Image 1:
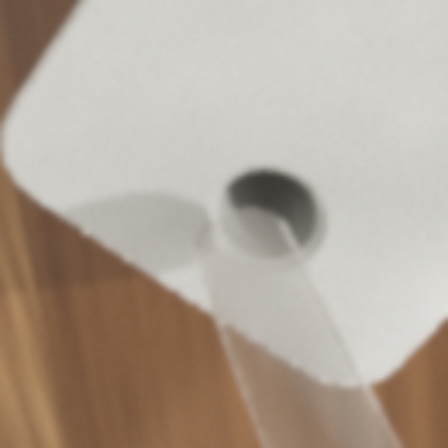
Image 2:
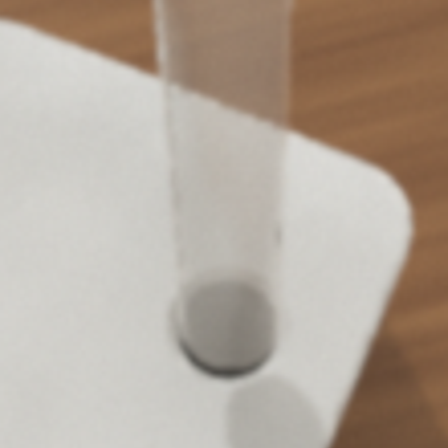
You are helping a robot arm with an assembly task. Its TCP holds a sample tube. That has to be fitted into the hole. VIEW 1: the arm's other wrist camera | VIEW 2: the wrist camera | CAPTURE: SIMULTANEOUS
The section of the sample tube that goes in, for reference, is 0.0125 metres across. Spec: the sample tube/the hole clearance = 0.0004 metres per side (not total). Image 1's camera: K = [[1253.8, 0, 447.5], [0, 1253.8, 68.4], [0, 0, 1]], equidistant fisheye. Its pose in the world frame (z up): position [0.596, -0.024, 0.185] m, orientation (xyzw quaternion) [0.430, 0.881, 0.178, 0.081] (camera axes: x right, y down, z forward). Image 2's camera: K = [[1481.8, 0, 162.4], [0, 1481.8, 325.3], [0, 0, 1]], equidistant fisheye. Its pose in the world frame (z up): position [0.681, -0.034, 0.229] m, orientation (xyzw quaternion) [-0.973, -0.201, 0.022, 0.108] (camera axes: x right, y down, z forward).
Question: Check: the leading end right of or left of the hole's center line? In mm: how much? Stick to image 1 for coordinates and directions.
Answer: 2 mm left
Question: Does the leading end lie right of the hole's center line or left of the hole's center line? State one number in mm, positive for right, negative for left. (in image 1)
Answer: -2
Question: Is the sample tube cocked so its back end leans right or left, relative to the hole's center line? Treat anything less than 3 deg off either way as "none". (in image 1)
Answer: Right
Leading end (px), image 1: (242, 247)
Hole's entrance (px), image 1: (266, 219)
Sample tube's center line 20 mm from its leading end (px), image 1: (281, 338)
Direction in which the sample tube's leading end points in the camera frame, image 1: [-0.36, -0.39, 0.85]
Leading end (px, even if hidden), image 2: (231, 330)
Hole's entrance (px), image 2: (228, 327)
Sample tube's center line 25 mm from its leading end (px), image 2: (228, 206)
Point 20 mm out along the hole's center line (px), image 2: (235, 289)
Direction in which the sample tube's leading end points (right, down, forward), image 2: [0.05, 0.54, 0.84]
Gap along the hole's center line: 8 mm
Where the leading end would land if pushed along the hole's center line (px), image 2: (228, 343)
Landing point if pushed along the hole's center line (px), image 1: (250, 216)
